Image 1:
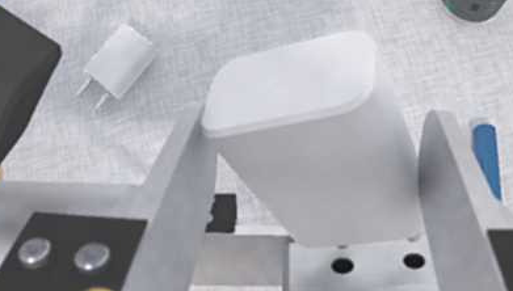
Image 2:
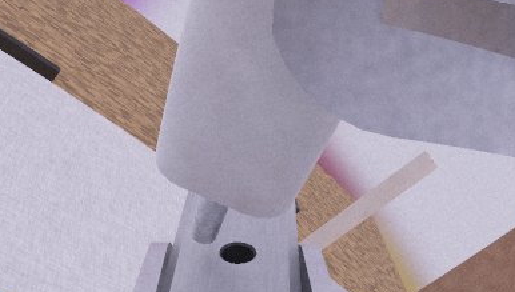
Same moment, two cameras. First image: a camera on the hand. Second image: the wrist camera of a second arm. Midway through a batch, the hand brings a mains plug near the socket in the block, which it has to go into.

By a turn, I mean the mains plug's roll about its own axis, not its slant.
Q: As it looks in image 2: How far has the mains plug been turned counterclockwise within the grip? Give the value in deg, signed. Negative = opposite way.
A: -4.8
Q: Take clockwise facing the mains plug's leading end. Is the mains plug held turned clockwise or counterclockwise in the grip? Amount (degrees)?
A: counterclockwise, 4.8°
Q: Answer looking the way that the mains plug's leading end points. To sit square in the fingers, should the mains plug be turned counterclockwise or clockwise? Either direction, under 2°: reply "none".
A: counterclockwise
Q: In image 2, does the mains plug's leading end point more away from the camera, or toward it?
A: away
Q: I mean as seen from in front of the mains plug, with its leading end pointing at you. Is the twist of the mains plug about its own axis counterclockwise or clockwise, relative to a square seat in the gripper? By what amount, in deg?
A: counterclockwise, 4.8°
